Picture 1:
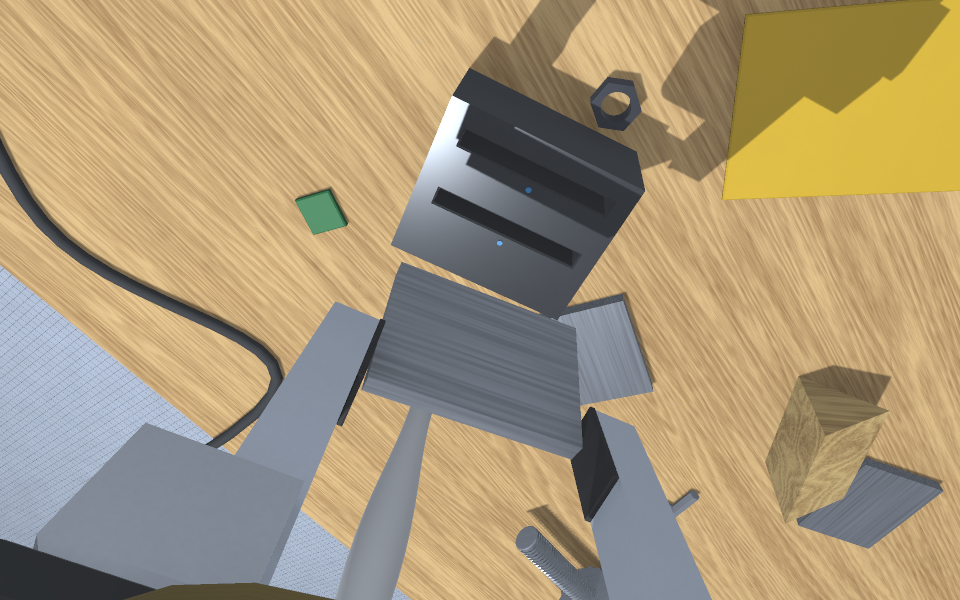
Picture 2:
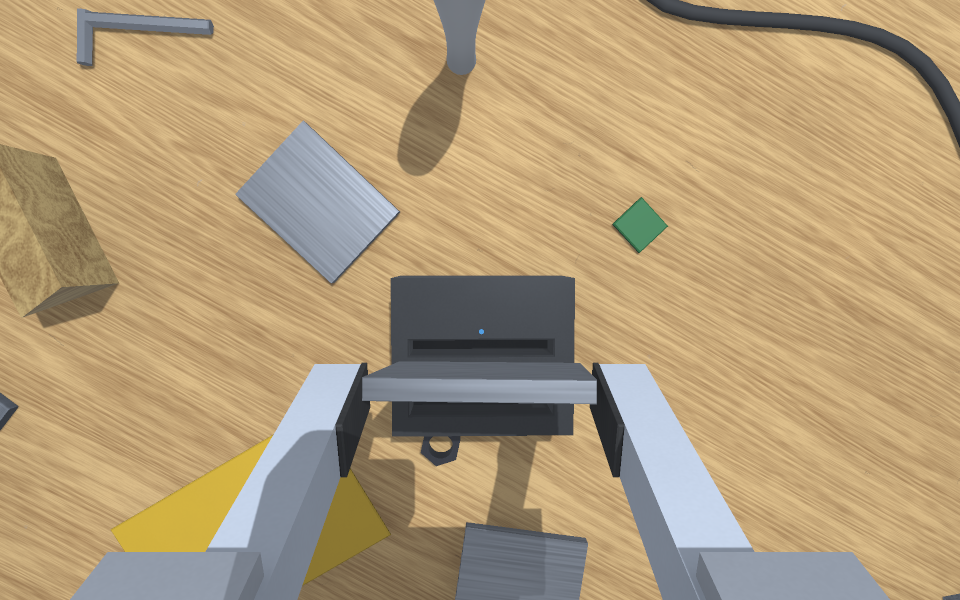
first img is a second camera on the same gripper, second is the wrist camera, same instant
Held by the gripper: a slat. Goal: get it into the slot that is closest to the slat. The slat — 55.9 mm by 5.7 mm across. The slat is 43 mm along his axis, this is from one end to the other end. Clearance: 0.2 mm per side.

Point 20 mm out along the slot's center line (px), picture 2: [482, 356]
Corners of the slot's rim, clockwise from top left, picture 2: [408, 340], [553, 340], [553, 355], [409, 355]
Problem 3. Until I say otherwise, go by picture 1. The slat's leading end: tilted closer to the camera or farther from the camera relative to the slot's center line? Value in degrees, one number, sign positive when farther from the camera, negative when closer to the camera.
-6
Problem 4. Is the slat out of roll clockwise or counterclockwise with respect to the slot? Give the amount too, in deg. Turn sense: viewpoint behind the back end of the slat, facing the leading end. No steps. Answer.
0°
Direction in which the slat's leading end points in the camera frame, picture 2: [0.08, 0.01, 1.00]
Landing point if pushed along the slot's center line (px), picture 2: [484, 348]
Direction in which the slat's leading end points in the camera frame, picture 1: [0.08, -0.66, 0.75]
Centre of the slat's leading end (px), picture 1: [487, 302]
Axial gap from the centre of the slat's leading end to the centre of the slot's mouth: 47.7 mm
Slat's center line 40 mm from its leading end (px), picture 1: [476, 409]
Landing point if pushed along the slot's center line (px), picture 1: [504, 227]
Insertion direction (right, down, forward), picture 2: [-0.02, -0.07, 1.00]
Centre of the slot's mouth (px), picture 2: [481, 348]
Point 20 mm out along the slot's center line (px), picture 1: [501, 256]
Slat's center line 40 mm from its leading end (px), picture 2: [478, 388]
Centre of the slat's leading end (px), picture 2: [488, 371]
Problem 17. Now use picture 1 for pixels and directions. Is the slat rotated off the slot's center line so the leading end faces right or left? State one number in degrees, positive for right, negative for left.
-4
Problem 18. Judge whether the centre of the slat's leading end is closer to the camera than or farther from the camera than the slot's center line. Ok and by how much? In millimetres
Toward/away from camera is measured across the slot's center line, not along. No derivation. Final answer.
Closer, 0.4 mm
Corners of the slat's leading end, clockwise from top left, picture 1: [401, 261], [575, 327], [566, 339], [395, 275]
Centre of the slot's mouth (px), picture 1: [507, 228]
